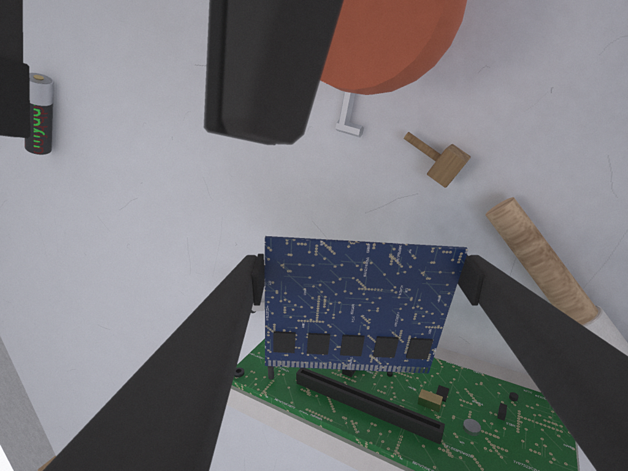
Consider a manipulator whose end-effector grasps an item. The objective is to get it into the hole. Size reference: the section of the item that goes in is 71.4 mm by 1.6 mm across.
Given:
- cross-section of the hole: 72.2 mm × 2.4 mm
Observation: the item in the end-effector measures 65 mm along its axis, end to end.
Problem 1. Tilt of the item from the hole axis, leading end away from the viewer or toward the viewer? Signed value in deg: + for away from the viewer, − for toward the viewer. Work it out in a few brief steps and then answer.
If it were straight, the item would be seen about 48° from end-on
It's seen about 41° from end-on
Its tail end leans 48 - 41 = 7° toward the viewer, so its leading end points away from the viewer
Final answer: 7
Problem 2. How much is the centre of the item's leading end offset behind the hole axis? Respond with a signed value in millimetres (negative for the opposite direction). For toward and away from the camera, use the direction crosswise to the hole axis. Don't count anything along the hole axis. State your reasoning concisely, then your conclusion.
Leading end at (347, 368), hole at (364, 396)
Gap along the axis ≈ 27.4 mm
Pushed straight in, it lands at (344, 414)
Its miss has a component of 20.3 px toward the viewer
Scale that way ≈ 1.66 px/mm
Offset = 20.3 / 1.66 = 12.2 mm
Final answer: -12.2
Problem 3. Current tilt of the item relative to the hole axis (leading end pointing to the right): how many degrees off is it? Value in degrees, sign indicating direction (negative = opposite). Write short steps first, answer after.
Leading end at (347, 368)
50 mm back along its center line: (361, 276)
If it were straight, that would be at (352, 266)
The difference has a component of 10.3 px to the right
At about 2.67 px/mm, that's 10.3 / 2.67 = 3.9 mm
Its tail end leans asin(3.9 / 50) = 4° that way, so its leading end points to the left
Final answer: -4
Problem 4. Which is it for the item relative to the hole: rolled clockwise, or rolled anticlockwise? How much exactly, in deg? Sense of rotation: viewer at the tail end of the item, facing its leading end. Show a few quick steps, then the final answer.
Across its leading end, its midline runs from (268, 364) to (424, 372)
Matched to the hole, that would run from (281, 337) to (424, 405)
So it's rolled about 29° anticlockwise
Final answer: anticlockwise, 29 degrees
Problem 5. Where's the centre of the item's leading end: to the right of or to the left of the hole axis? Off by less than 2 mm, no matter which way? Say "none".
left
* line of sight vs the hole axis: 45 degrees
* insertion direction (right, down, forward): [0.00, 0.92, 0.39]
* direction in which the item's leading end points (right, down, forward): [-0.06, 0.86, 0.51]
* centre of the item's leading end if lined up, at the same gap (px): (368, 351)
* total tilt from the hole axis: 9 degrees
